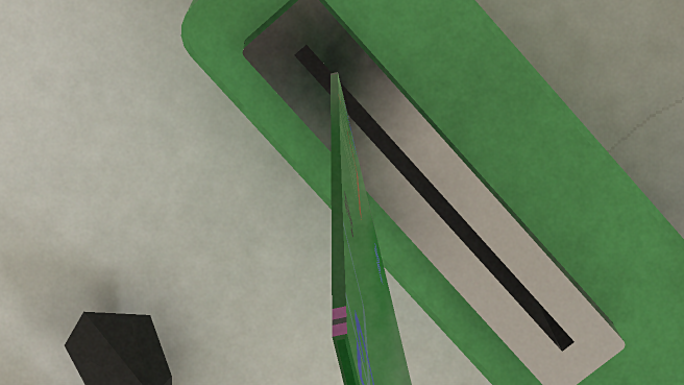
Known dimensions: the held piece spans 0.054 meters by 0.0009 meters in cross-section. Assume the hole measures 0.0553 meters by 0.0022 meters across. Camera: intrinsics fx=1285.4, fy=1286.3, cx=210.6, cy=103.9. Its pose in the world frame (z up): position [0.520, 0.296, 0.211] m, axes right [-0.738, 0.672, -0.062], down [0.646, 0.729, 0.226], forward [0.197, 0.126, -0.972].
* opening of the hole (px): (437,201)
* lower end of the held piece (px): (382,276)
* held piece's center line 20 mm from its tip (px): (389,335)
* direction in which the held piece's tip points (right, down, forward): [0.09, -0.20, 0.98]
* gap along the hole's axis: 11.2 mm
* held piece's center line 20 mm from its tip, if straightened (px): (394,339)
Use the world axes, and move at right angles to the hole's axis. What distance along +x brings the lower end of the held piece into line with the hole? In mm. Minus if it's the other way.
-10.2
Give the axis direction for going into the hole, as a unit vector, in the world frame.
[0.00, 0.00, -1.00]
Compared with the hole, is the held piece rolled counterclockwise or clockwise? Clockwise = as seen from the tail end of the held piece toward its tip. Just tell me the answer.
clockwise
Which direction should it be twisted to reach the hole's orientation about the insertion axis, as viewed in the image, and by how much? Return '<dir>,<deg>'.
counterclockwise,28.0
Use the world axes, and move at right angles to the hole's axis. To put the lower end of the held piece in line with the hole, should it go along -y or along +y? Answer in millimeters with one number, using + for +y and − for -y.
0.4
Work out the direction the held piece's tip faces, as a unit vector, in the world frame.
[-0.01, 0.04, -1.00]
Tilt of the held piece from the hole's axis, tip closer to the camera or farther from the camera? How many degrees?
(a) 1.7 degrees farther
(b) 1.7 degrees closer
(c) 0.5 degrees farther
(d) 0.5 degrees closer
a
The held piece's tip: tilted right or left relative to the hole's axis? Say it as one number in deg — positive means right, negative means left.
1.2
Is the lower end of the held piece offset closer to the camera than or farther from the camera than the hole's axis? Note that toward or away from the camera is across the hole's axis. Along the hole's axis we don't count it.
farther
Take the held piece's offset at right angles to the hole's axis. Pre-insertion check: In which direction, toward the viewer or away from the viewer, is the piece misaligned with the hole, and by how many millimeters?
Away from the viewer, 4.1 mm
